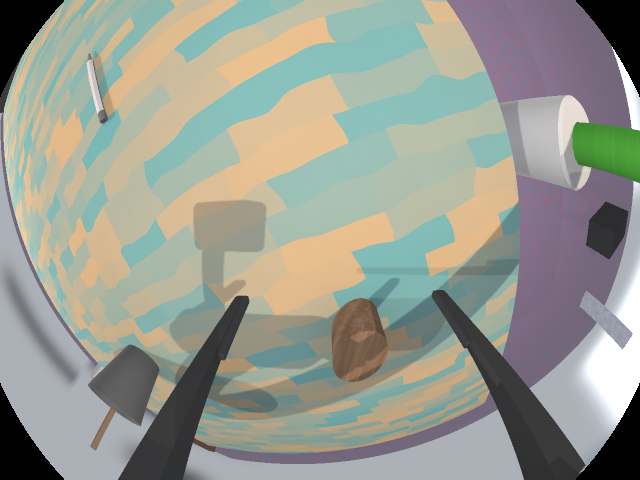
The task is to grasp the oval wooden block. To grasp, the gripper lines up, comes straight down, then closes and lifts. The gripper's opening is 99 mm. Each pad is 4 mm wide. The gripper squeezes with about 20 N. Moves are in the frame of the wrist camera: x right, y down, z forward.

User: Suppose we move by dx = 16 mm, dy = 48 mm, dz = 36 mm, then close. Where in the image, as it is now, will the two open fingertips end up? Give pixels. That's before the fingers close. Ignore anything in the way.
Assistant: (290, 347) and (420, 340)

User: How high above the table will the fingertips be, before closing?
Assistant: 21 mm

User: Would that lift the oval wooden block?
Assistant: Yes.

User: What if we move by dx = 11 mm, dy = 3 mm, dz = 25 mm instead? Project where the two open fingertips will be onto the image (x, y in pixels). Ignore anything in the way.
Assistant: (279, 293) and (428, 287)

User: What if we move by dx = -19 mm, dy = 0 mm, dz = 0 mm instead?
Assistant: (217, 296) and (401, 295)

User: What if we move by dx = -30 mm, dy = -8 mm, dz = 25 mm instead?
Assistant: (219, 274) and (371, 274)

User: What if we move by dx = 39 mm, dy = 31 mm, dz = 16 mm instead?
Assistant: (322, 340) and (463, 325)
